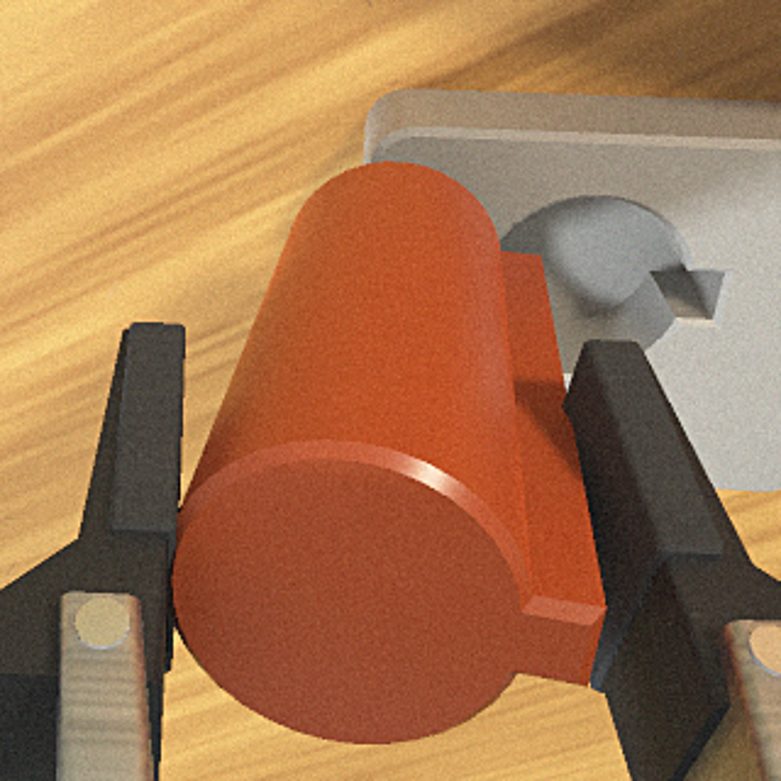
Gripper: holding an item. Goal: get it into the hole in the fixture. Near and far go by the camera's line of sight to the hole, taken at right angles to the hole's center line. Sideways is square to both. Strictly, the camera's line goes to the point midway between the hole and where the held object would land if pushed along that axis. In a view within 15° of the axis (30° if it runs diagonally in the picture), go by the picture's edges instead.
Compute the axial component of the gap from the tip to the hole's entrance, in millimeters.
10.9 mm

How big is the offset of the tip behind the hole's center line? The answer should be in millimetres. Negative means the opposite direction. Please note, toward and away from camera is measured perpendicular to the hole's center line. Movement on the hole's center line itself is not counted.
-21.5

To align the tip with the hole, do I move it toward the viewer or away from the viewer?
Away

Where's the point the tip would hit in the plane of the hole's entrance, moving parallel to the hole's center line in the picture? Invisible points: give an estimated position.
(388, 231)

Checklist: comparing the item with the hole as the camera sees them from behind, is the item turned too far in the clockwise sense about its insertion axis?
Yes

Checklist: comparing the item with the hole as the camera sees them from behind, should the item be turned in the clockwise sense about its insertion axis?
No

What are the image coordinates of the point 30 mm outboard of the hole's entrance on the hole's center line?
(626, 389)

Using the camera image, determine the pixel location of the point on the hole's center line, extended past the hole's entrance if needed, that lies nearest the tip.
(597, 324)

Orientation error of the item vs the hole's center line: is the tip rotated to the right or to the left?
Right

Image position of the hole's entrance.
(583, 291)

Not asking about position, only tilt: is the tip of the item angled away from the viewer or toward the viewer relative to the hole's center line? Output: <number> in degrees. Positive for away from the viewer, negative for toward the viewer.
7

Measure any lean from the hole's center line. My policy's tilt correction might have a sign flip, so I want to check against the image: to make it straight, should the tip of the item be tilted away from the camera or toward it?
The tip should be tilted toward the camera.

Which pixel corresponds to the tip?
(391, 260)

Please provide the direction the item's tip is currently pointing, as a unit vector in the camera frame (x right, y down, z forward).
[0.22, -0.36, 0.90]
